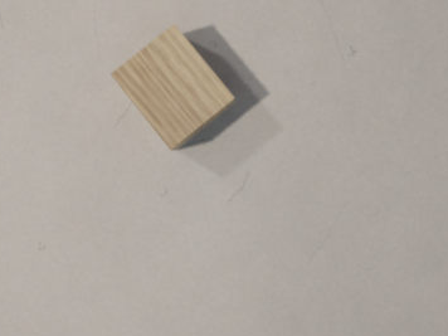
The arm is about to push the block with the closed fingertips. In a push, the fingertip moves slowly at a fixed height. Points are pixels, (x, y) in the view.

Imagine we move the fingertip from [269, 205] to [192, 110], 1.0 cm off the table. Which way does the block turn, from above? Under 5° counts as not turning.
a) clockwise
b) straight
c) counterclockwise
b

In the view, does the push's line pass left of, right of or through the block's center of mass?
Through it

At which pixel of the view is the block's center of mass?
[175, 88]

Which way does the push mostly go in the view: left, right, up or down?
up
